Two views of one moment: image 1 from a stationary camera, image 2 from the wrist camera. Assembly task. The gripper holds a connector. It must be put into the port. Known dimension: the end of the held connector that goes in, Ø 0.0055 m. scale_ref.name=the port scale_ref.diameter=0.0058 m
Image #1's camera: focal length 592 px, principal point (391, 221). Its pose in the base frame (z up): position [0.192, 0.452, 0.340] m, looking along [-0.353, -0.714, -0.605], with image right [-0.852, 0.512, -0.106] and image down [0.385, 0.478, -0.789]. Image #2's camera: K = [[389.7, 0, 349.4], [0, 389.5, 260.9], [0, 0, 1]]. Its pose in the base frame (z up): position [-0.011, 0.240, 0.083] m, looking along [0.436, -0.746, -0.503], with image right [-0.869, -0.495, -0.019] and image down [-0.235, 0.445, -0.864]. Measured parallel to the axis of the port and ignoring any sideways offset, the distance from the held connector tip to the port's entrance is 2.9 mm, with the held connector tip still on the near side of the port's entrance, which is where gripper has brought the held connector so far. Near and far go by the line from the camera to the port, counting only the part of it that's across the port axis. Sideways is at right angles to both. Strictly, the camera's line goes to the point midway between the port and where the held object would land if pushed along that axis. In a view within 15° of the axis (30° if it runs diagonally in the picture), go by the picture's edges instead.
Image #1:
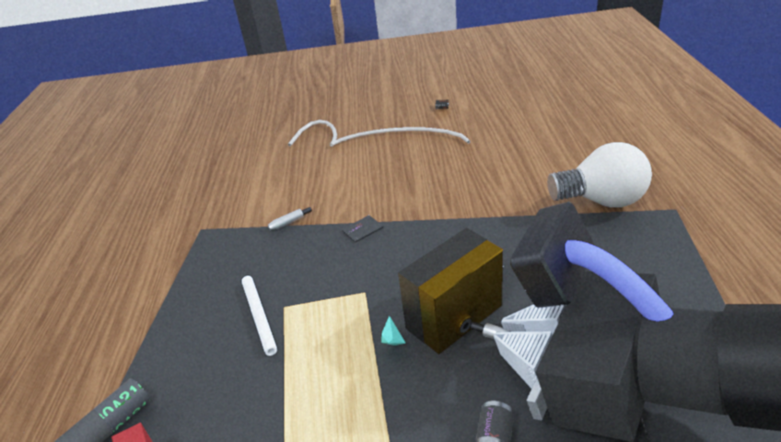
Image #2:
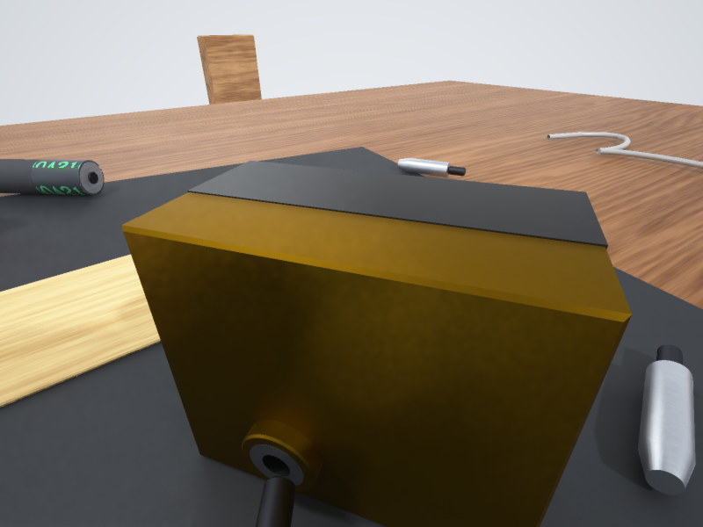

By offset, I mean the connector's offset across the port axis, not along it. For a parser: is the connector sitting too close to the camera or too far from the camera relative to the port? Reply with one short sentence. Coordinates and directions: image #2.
It is too close to the camera.

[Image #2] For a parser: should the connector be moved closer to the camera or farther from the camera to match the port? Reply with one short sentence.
It should be moved farther from the camera.

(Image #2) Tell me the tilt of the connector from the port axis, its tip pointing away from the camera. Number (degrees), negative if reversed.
9

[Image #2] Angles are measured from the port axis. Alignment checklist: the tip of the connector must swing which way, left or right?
right

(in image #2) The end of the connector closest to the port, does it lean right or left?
It leans left.

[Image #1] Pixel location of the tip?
(471, 324)

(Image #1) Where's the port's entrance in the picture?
(465, 325)

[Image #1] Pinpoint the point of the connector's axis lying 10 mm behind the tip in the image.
(484, 329)

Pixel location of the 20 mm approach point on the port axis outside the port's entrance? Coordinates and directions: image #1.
(486, 340)

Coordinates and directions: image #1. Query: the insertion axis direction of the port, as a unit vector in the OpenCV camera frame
[-0.64, -0.41, 0.65]

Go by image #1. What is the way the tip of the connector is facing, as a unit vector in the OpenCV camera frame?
[-0.86, -0.22, 0.47]

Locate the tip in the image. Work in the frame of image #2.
(280, 482)

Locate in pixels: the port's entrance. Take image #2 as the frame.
(276, 465)

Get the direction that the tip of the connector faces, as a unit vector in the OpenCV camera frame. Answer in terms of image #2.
[0.02, -0.49, 0.87]

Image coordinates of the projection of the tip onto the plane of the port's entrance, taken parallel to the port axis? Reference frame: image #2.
(288, 466)

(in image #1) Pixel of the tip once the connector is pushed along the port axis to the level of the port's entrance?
(468, 322)

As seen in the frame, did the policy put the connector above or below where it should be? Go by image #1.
Above

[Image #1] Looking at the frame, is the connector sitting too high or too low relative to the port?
Too high
